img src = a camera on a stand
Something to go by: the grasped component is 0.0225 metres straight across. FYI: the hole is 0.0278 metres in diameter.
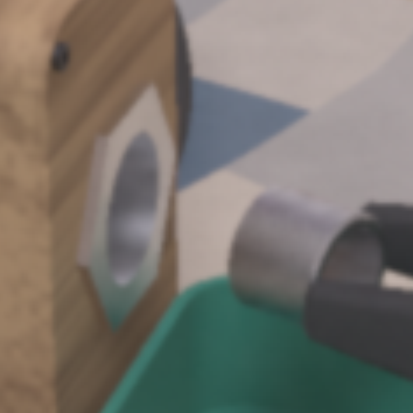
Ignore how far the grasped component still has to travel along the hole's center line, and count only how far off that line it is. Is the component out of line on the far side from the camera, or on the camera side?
On the camera side, 4.7 mm.

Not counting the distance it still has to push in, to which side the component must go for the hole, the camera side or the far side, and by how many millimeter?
To the far side, 4.7 mm.

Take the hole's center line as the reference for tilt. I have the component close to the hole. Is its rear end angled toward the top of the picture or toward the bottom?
Bottom

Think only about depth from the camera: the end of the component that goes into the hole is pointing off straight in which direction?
Away from the camera

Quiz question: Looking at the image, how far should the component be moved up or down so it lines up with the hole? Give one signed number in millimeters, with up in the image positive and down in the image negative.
+3.0 mm

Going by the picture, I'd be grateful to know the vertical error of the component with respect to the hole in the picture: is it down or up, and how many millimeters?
Down, 3.0 mm

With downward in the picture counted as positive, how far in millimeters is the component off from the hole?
+3.0 mm
